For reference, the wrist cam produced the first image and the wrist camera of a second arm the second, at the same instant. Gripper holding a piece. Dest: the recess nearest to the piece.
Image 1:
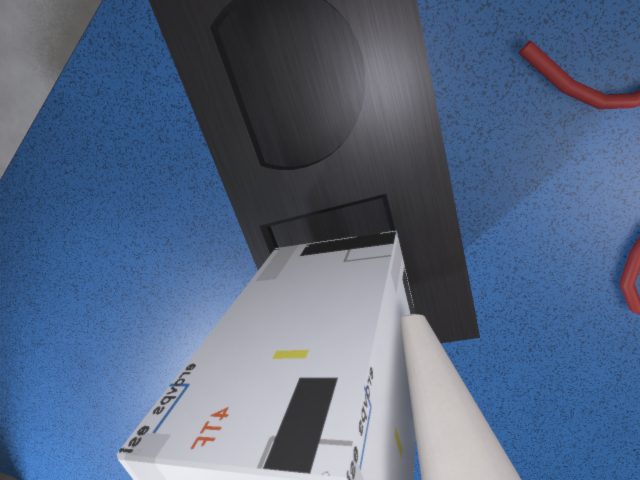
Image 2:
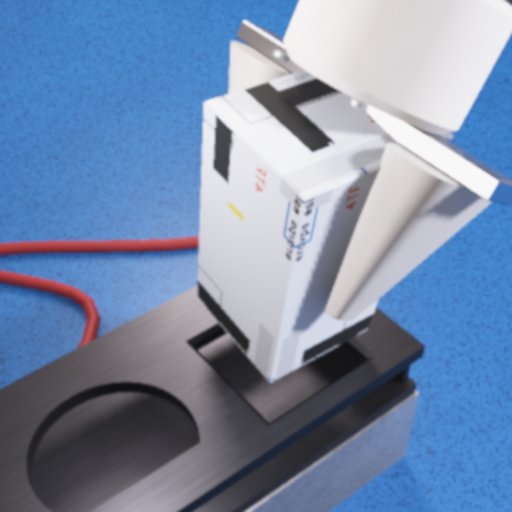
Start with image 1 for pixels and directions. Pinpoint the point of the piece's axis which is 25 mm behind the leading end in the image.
[333, 336]
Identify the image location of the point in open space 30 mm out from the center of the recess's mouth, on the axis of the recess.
[328, 309]
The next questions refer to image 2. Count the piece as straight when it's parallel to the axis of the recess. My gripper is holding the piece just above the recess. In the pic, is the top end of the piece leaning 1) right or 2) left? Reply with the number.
1
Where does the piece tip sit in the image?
[282, 314]
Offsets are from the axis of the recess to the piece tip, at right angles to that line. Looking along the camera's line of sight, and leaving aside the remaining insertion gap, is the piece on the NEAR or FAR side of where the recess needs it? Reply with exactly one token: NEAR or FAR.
FAR
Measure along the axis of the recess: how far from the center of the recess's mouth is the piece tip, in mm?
12 mm
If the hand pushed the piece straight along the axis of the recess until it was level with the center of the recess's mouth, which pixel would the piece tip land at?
[282, 336]
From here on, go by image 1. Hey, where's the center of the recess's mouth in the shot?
[338, 268]
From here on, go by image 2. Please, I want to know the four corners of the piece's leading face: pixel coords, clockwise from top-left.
[199, 298], [293, 255], [365, 329], [270, 381]
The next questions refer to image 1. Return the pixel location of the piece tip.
[348, 292]
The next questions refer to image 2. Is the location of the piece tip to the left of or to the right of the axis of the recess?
Right
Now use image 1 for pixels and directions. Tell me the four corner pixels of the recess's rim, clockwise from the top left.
[265, 228], [382, 199], [410, 307], [302, 326]
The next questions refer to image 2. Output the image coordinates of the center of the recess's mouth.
[279, 348]
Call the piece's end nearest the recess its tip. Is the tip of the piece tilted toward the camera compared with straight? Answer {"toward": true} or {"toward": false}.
{"toward": false}
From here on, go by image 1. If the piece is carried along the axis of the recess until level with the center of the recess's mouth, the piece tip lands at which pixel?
[351, 276]
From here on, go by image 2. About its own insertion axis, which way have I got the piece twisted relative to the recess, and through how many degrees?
Clockwise, through 2 degrees.
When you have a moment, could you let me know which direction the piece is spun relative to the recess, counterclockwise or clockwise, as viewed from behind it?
Clockwise
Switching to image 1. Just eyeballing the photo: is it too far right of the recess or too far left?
It's too far right.
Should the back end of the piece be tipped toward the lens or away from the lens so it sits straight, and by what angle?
Toward the lens, 6°
